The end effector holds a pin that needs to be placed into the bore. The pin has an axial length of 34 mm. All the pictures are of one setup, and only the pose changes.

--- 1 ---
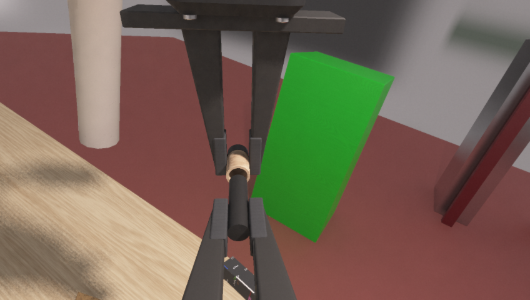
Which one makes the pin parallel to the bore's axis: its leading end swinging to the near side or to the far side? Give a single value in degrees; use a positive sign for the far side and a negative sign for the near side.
0
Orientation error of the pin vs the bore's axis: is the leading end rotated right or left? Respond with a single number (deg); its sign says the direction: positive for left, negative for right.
0
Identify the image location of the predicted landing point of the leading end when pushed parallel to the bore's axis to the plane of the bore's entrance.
(238, 176)
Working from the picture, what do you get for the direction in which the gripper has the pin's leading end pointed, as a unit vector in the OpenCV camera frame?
[-0.09, -0.48, 0.87]

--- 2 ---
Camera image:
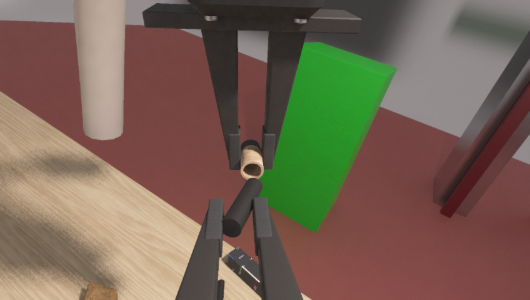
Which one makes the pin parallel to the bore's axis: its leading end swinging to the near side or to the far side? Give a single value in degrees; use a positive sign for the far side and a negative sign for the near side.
-9
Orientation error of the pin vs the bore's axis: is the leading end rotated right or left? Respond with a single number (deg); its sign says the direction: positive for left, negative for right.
-18
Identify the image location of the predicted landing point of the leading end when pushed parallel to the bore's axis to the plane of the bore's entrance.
(253, 173)
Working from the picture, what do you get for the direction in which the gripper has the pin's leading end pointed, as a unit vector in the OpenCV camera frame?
[0.23, -0.37, 0.90]

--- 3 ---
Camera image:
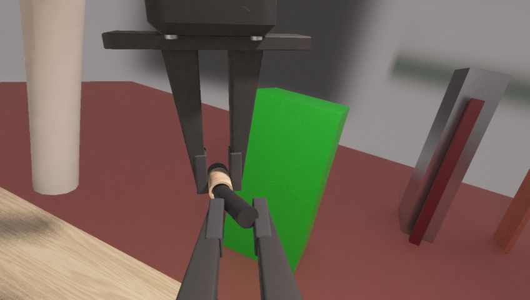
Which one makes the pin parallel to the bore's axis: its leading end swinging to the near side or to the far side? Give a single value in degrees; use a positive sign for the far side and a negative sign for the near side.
-11
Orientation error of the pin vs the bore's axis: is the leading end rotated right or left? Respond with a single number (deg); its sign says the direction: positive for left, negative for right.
14
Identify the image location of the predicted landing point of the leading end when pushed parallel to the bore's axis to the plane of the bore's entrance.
(221, 188)
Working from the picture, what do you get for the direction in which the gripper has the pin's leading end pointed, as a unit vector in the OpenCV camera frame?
[-0.43, -0.14, 0.89]

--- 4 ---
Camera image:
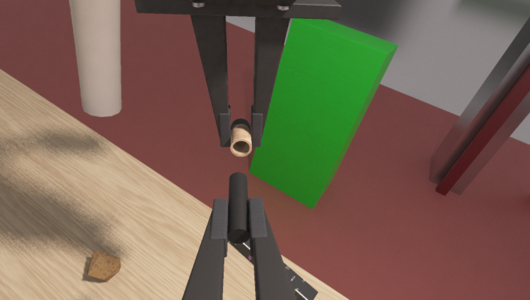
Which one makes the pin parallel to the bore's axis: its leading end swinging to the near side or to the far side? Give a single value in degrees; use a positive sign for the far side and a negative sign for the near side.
0
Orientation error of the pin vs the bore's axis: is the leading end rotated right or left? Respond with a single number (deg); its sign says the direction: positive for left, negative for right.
0
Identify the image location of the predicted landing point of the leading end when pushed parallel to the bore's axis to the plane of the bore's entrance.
(237, 147)
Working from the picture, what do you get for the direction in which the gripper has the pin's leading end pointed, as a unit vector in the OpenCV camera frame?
[-0.08, -0.57, 0.81]

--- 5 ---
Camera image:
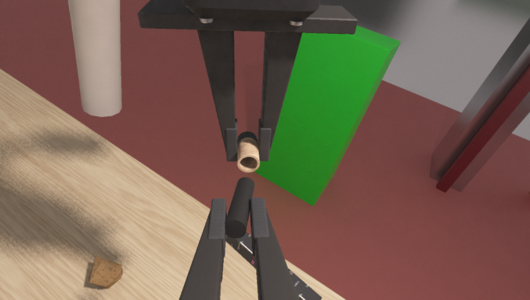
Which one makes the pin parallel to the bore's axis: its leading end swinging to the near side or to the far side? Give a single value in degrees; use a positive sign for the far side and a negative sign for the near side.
-13
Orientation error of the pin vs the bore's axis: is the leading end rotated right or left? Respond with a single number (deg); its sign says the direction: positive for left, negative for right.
-8
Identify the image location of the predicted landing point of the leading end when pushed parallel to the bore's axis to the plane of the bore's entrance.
(244, 163)
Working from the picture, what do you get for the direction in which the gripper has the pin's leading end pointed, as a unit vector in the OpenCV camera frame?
[0.06, -0.39, 0.92]

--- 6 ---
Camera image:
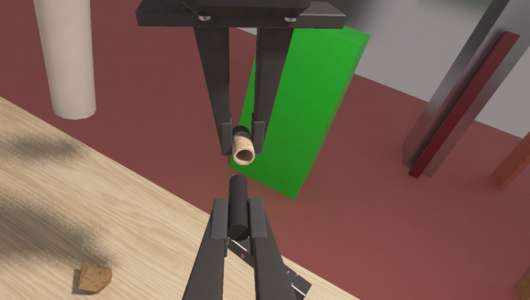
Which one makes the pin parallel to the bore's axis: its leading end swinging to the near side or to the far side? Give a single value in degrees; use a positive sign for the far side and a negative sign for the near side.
-8
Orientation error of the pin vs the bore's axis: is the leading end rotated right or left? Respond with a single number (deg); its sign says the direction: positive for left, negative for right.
-4
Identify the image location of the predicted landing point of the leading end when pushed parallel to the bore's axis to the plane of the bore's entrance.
(234, 154)
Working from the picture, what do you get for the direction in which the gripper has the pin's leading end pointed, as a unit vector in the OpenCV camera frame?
[-0.09, -0.48, 0.87]
